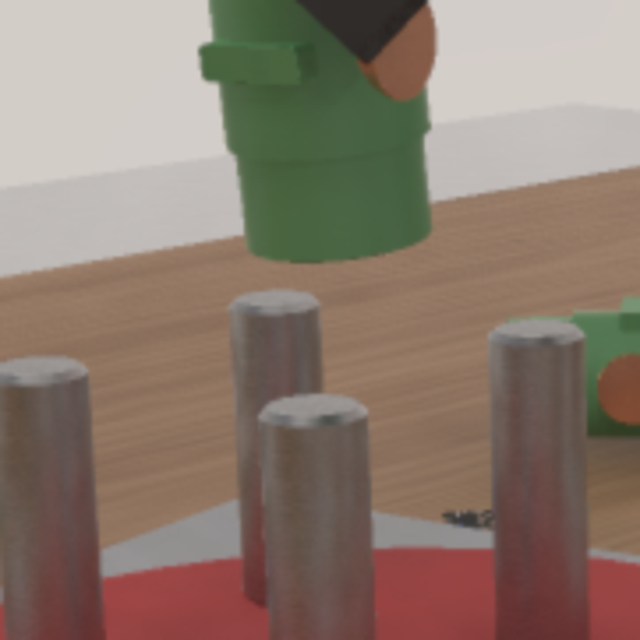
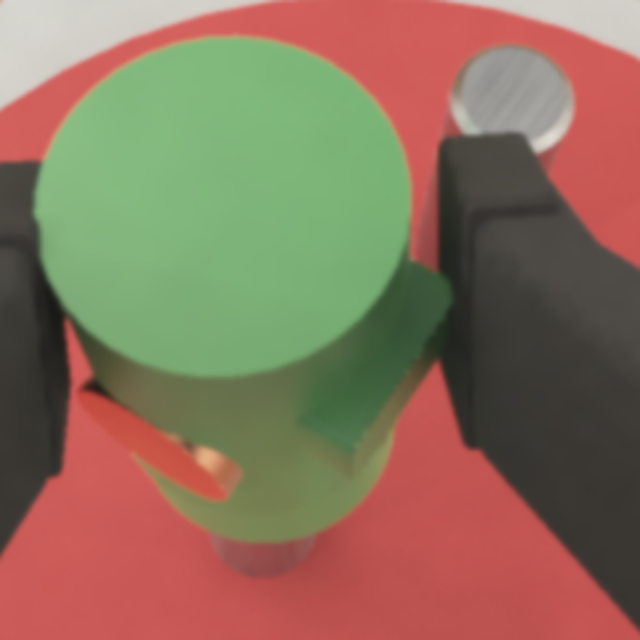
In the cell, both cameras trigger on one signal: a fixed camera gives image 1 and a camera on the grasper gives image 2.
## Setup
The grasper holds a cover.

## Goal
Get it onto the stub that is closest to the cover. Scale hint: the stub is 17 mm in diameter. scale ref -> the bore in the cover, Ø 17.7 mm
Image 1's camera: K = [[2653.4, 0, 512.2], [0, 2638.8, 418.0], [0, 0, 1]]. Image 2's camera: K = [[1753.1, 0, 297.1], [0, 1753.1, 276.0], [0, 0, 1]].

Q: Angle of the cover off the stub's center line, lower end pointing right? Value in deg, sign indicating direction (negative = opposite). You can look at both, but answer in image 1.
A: 4

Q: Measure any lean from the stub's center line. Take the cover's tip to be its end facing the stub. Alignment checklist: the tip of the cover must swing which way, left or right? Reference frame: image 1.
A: left

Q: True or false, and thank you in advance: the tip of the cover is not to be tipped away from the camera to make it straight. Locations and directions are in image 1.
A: True

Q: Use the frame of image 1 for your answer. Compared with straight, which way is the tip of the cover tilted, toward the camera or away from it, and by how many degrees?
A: Away from the camera, 4°
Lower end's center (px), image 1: (340,238)
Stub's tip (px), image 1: (312,405)
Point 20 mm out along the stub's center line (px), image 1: (307,279)
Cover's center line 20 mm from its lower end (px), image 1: (325,110)
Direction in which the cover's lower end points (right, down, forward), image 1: [0.09, 0.95, 0.31]
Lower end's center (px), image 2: (266,418)
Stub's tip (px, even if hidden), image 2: (263,432)
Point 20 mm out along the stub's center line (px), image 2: (264,388)
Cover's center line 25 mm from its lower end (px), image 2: (250,336)
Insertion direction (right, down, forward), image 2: [-0.02, 0.34, 0.94]
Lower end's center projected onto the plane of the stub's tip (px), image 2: (265,472)
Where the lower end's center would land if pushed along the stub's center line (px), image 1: (346,403)

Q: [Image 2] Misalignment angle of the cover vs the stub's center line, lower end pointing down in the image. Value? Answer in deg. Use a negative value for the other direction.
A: 4

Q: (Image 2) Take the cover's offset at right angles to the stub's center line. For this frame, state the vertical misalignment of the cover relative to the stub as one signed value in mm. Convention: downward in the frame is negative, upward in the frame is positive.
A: -5.2 mm

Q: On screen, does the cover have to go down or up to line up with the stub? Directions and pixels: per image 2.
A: Up
